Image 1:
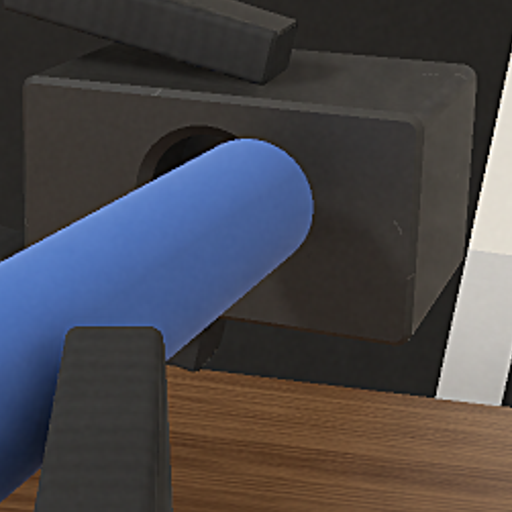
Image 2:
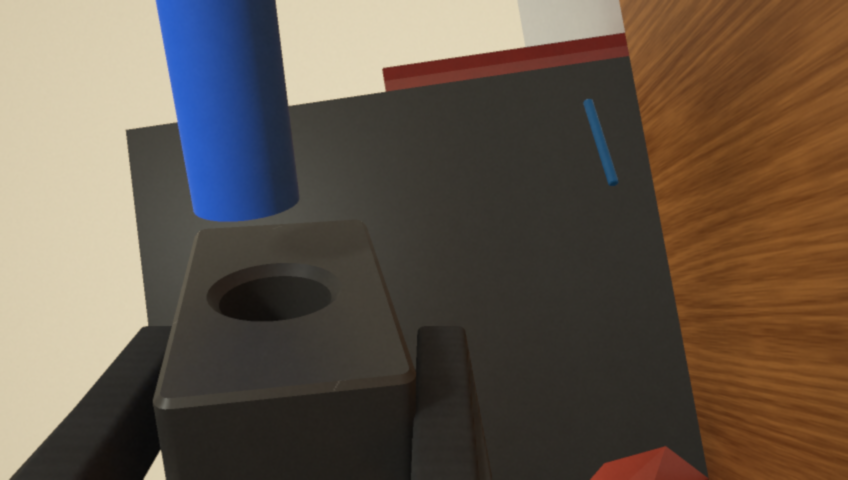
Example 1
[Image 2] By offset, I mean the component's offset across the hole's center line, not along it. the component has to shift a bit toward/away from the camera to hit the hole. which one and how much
toward, 10.0 mm

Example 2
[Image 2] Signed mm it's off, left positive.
3.0 mm

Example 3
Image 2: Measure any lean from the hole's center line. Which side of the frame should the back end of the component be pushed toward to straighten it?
Right

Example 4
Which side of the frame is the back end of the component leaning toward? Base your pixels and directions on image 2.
Left
